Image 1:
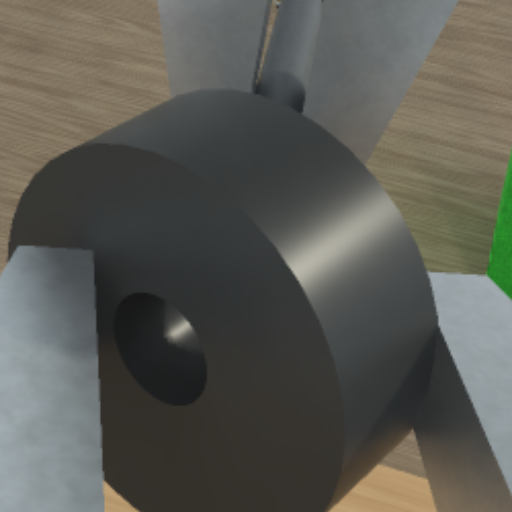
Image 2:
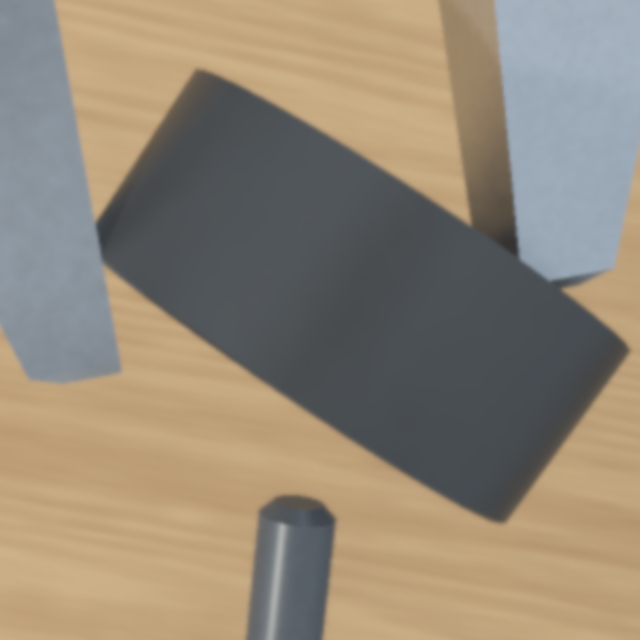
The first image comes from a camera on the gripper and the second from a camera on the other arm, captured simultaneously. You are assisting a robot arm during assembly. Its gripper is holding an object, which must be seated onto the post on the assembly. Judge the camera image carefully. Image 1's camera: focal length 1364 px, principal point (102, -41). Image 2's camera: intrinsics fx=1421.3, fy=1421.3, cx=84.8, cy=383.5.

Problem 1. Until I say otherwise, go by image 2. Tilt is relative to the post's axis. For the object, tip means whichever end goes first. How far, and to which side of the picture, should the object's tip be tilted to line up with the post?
28° to the right

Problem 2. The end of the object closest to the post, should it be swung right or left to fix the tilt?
It should be swung right.

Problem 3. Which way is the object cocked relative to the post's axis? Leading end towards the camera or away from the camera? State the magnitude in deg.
Towards, 7°

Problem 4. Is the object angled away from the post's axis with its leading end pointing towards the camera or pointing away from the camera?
Towards

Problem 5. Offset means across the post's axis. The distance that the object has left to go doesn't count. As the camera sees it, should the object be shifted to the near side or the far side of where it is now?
the far side

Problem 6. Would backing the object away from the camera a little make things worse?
No

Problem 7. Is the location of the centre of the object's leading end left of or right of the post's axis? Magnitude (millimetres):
Left, 2 mm

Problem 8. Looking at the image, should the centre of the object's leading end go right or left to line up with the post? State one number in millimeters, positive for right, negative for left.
+2
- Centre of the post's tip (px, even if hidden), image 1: (246, 238)
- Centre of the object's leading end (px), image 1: (261, 277)
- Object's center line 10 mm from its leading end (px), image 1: (194, 324)
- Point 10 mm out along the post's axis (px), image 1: (232, 297)
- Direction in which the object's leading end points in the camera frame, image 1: [0.67, -0.25, 0.70]
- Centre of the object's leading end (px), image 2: (290, 378)
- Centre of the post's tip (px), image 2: (298, 502)
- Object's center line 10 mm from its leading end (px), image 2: (367, 266)
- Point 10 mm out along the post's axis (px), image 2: (312, 378)
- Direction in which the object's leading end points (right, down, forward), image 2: [-0.55, 0.82, 0.15]
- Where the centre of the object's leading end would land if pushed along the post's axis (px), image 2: (276, 513)
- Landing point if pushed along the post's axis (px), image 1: (274, 215)
